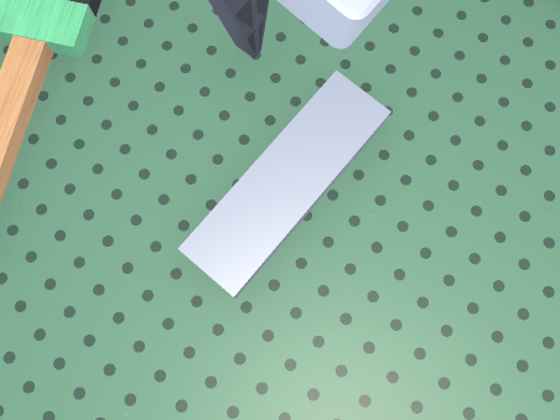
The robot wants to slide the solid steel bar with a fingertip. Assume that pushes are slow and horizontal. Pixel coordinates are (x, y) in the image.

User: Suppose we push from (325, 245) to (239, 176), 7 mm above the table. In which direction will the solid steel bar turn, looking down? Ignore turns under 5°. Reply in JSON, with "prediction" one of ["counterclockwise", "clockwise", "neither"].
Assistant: {"prediction": "clockwise"}
